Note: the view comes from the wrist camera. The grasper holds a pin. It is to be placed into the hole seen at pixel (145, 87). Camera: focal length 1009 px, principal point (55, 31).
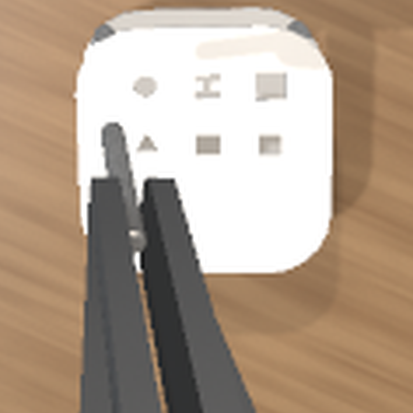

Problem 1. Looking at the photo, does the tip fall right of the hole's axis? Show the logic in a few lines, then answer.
Tip at (112, 131), hole at (145, 87)
Gap along the axis ≈ 30.1 mm
Pushed straight in, it lands at (119, 86)
Its miss has a component of 26.5 px left
Scale that way ≈ 4.62 px/mm
Offset = 26.5 / 4.62 = 5.7 mm
Answer: No
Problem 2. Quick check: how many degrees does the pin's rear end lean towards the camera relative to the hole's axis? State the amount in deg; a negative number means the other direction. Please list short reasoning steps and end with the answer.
Tip at (112, 131)
30 mm back along its center line: (127, 219)
If it were straight, that would be at (102, 192)
The difference has a component of 25.7 px away from the camera
At about 5.81 px/mm, that's 25.7 / 5.81 = 4.4 mm
Its rear end leans asin(4.4 / 30) = 8° that way, so its tip points towards the camera
Answer: -8
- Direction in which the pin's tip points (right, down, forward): [-0.03, -0.38, 0.92]
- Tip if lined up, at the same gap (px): (142, 132)
